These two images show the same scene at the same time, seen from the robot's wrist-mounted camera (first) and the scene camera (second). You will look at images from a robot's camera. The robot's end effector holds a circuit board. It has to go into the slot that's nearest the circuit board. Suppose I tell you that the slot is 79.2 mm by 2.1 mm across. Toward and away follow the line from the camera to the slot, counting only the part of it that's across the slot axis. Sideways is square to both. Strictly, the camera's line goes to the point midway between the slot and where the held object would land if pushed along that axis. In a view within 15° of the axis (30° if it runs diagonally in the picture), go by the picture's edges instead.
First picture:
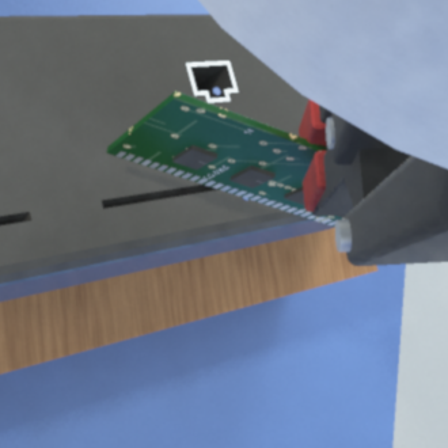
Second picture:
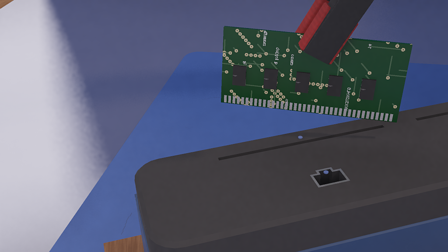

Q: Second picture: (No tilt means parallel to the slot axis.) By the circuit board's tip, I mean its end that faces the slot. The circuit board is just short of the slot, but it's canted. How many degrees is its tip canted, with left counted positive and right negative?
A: +4.4°

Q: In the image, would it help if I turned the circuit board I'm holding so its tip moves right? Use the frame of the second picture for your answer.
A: Yes

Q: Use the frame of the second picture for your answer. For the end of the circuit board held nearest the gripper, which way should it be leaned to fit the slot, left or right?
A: left

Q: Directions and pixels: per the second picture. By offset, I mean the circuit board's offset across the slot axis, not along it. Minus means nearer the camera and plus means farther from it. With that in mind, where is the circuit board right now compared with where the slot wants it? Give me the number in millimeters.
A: +8.3 mm

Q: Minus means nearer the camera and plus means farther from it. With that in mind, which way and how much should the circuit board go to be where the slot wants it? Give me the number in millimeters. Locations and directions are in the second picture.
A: -8.3 mm

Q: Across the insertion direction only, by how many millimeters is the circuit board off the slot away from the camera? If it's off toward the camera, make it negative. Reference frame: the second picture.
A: +8.3 mm

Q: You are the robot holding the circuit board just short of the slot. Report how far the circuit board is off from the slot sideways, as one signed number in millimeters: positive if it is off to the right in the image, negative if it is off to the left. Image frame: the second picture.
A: +1.2 mm

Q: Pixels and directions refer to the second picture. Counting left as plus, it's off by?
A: -1.2 mm

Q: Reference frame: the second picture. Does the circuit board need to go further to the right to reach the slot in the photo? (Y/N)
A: N

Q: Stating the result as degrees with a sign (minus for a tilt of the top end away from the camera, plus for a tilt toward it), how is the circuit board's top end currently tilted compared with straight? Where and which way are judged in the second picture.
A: -3.4°

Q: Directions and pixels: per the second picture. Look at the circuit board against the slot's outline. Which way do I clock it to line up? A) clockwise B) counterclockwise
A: B

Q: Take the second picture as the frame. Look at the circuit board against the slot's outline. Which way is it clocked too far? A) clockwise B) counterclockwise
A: A

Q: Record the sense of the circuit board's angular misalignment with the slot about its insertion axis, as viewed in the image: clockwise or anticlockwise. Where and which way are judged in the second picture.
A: clockwise

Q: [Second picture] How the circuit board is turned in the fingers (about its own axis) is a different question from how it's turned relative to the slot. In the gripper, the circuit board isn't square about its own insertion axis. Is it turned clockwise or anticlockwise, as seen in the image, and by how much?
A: clockwise, 13.2°

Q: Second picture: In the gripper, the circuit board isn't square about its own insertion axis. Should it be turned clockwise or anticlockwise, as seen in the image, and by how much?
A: anticlockwise, 13.2°

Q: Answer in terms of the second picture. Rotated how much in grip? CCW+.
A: -13.2°
